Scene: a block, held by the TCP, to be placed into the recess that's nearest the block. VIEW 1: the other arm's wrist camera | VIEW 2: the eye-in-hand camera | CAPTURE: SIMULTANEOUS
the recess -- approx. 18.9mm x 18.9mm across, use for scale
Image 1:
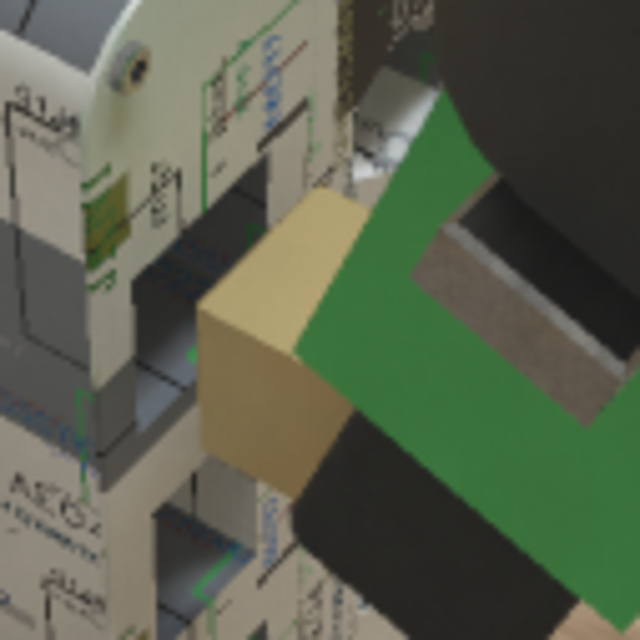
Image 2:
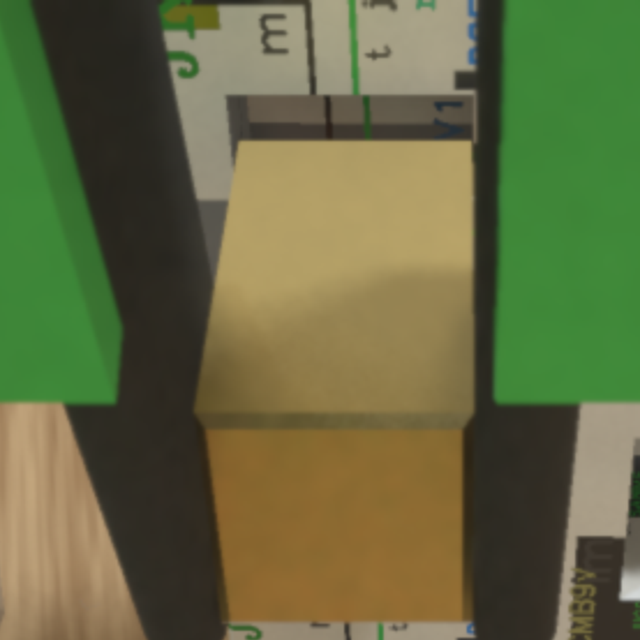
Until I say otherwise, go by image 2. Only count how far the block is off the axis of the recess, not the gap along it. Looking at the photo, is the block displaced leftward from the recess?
No

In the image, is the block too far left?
No

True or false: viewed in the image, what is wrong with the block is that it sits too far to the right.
True
